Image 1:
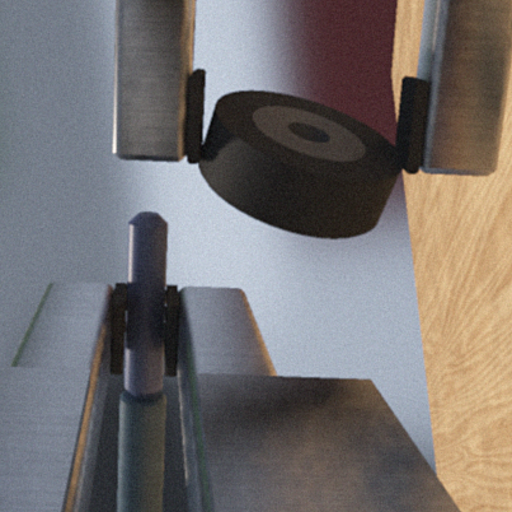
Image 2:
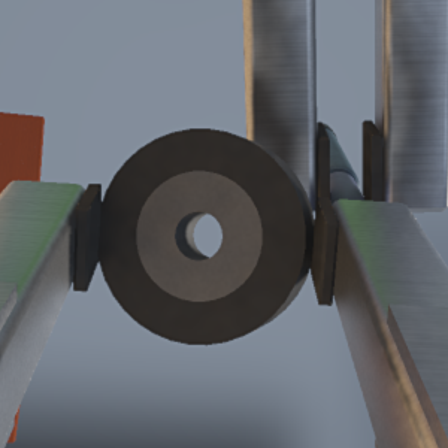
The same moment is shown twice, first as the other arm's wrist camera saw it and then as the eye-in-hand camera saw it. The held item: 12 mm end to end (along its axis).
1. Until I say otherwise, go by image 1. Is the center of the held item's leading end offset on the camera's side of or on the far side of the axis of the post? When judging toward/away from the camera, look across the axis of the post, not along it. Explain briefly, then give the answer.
Image 1: leading end at (287, 189), post at (148, 213)
Image 2: leading end at (215, 235), post at (360, 237)
Let g be the gap along the axis, d the offset away from image 1's camera, and s the offset to the right in image 1
s ≈ 26.3 mm
In image 1 it looks 5.3 mm out along the axis: 0.98 g + 0.21 d - 0.02 s = 5.3
In image 2 it looks -10.3 mm out along the axis: 0.31 g + 0.85 d - 0.43 s = -10.3
Solving: g = 6.2 mm, d = -1.1 mm
So: Camera's side

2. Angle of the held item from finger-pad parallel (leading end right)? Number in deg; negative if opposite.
-14

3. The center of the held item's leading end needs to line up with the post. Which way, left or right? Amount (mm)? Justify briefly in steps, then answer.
Leading end at (287, 189), post at (148, 213)
Gap along the axis ≈ 6.1 mm
Pushed straight on, it lands at (285, 221)
Its miss has a component of 136.8 px right
Scale that way ≈ 5.21 px/mm
Offset = 136.8 / 5.21 = 26.3 mm
So: Left, 26.3 mm

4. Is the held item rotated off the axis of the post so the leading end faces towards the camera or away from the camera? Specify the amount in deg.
Away, 15°

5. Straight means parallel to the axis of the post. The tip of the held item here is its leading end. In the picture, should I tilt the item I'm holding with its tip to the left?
No
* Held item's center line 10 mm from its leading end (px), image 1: (305, 142)
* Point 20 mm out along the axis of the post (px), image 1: (151, 109)
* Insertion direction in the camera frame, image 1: [-0.03, 0.96, 0.27]
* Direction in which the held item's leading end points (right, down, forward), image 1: [-0.25, 0.82, 0.52]
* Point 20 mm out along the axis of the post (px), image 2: (375, 272)
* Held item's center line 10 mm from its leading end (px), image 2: (201, 235)
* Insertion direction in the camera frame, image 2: [0.00, -0.21, 0.98]
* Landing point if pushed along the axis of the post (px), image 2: (216, 225)

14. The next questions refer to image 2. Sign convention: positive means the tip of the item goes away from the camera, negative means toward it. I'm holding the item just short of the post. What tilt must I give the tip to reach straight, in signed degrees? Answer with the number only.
-18

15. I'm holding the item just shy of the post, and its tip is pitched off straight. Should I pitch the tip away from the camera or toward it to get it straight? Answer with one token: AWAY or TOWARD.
TOWARD
